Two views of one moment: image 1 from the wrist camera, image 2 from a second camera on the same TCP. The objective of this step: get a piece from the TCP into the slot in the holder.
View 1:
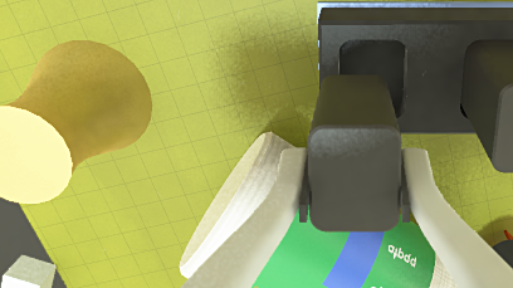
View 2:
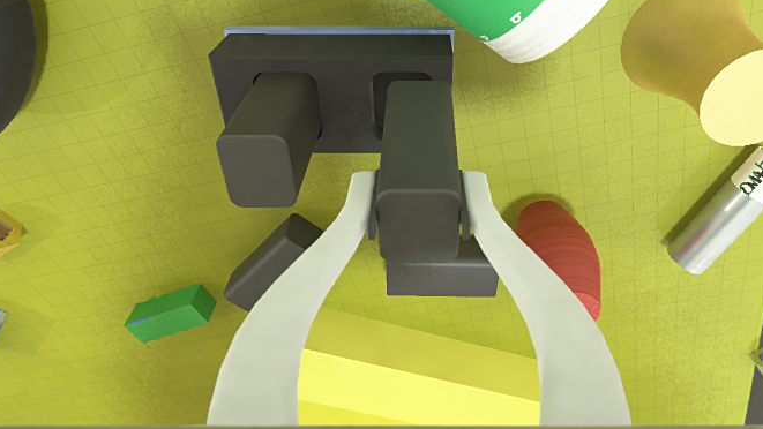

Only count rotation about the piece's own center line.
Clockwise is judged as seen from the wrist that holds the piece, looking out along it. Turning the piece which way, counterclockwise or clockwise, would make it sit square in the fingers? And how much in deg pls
0°
